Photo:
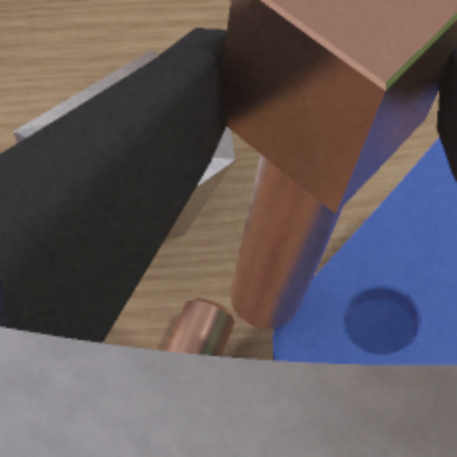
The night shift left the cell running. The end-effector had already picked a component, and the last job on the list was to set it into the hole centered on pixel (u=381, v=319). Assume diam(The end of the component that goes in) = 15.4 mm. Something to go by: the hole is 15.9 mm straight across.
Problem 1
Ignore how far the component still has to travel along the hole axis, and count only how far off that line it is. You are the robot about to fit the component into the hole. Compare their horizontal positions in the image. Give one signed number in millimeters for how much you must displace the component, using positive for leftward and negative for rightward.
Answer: -25.1 mm
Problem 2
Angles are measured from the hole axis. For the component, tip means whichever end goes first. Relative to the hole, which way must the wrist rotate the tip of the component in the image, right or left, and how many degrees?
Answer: Right, 10 degrees
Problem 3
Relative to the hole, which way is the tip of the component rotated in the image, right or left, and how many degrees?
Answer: Left, 10 degrees
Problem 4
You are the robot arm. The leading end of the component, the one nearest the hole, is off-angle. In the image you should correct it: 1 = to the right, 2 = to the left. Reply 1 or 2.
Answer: 1
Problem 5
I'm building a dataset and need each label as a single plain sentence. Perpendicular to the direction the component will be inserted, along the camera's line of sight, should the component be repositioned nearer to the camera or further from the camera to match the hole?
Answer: It should be repositioned nearer to the camera.
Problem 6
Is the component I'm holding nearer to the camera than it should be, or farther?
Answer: It's farther than it should be.
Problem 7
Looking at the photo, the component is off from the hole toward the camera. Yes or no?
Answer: No
